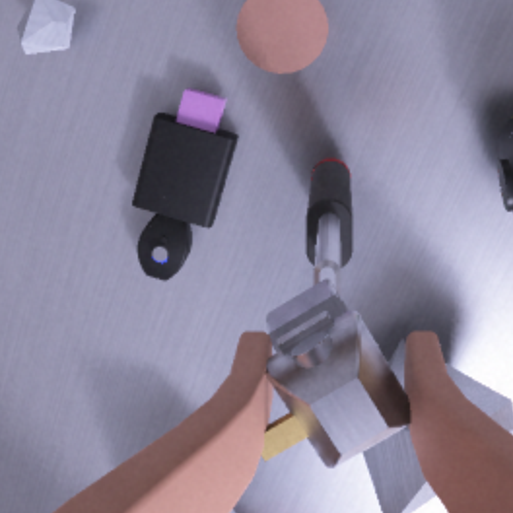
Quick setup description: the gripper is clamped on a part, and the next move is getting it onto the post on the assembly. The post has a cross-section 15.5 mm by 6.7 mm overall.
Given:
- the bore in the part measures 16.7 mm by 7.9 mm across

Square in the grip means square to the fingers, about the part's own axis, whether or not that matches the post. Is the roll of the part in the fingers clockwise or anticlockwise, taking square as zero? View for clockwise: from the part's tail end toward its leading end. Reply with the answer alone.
Anticlockwise
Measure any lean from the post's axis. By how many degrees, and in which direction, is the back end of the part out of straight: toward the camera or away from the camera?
8°, toward the camera
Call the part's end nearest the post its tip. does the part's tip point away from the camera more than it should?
yes
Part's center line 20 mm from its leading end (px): [335, 372]
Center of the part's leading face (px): [325, 343]
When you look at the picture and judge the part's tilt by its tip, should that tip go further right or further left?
The tip should go further right.
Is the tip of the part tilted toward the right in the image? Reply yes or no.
no
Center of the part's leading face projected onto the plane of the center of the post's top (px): [327, 292]
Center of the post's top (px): [327, 290]
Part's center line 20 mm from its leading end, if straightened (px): [324, 386]
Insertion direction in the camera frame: [0.00, -0.39, 0.92]
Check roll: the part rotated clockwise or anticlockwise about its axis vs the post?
Anticlockwise
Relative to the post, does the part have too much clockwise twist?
No.
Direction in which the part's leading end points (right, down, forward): [-0.10, -0.25, 0.96]
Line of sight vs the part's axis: 17°
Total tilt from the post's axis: 10°
